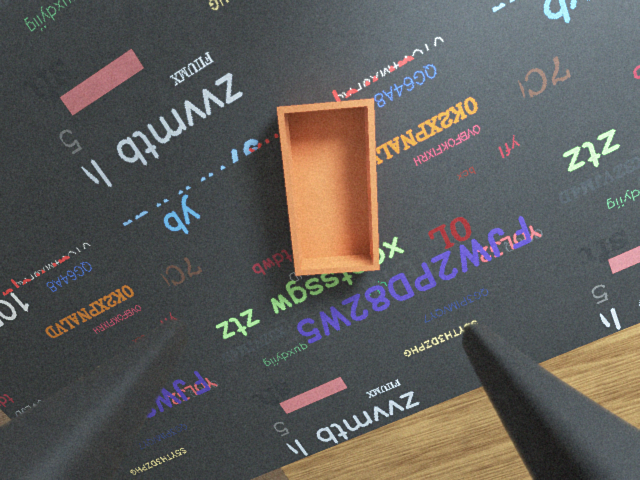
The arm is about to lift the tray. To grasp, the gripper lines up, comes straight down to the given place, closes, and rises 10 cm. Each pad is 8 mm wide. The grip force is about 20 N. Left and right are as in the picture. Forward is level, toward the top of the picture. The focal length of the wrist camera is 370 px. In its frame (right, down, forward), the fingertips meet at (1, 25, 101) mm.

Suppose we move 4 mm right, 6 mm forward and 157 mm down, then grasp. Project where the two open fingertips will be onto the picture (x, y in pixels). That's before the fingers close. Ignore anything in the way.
(275, 193) and (387, 194)

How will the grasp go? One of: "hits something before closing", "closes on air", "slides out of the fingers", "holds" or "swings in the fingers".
closes on air

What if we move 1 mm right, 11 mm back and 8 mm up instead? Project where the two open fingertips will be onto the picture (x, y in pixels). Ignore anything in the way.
(186, 383) and (471, 388)

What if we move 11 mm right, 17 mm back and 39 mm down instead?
(257, 312) and (451, 315)

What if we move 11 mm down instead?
(200, 310) and (450, 314)

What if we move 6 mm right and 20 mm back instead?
(214, 390) and (474, 394)

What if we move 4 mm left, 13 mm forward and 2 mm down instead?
(170, 284) and (453, 287)

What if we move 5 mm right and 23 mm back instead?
(214, 398) and (471, 403)

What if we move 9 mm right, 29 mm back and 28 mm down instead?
(246, 357) and (450, 361)
